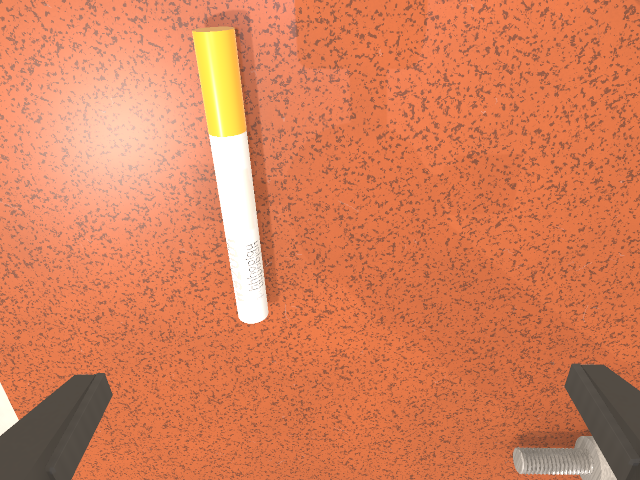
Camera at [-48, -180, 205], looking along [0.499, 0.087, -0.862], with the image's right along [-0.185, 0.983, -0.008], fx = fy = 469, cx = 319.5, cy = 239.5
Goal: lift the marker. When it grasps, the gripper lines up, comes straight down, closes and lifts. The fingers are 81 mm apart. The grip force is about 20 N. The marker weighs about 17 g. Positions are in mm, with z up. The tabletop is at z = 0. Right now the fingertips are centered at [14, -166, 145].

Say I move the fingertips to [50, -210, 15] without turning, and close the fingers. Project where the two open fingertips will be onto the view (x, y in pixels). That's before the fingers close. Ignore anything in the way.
[127, 203] and [307, 198]

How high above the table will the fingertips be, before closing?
15 mm

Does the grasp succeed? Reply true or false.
false

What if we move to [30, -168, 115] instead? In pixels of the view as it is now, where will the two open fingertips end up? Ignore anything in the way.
[150, 334] and [474, 327]

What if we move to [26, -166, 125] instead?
[146, 352] and [501, 345]

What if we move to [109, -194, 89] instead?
[101, 434] and [314, 430]

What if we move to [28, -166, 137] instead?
[128, 398] and [516, 391]
